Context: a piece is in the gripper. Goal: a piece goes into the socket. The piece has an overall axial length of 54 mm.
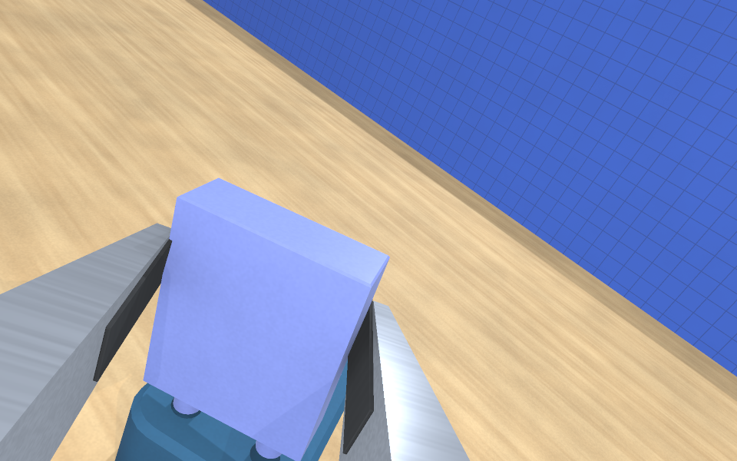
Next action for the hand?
Tilt the piece's tail end 5° right, pivoting on its bottom. Then slide it straight in.

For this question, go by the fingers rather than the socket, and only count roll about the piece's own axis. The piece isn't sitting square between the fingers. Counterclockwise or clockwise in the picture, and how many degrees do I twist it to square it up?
Counterclockwise, 18°

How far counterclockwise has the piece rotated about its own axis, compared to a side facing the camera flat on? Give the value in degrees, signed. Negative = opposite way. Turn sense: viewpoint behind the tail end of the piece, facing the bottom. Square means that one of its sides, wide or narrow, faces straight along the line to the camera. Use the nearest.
-18
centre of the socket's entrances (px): (225, 430)
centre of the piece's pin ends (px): (227, 426)
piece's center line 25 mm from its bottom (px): (252, 343)
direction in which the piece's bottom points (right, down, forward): [-0.32, 0.84, 0.43]
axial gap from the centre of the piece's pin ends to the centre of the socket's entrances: 1.3 mm
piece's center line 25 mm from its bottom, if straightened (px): (262, 348)
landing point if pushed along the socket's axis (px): (226, 429)
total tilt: 5°
